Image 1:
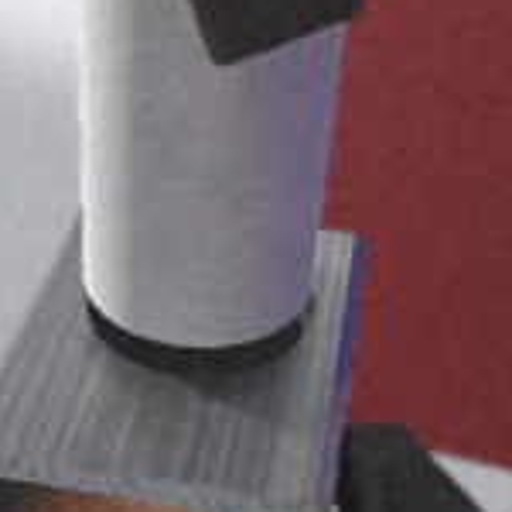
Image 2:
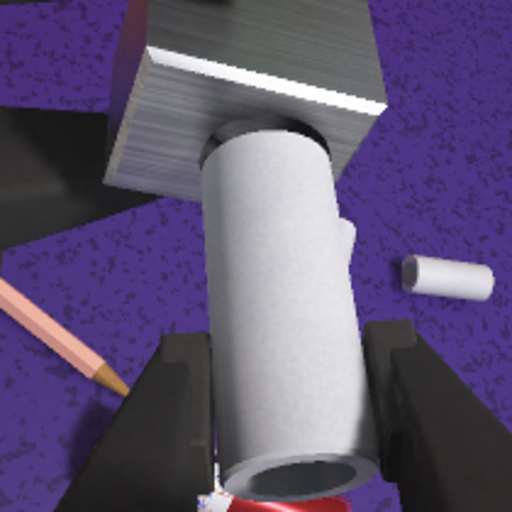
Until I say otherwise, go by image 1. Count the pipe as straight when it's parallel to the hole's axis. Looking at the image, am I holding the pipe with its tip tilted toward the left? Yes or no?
Yes

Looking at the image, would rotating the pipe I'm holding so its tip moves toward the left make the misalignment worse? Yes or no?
Yes

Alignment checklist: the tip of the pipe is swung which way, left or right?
left

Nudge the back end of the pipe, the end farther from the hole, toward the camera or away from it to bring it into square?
Toward the camera

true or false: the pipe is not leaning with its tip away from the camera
true

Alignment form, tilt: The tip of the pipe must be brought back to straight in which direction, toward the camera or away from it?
The tip must be brought back 3° away from the camera.
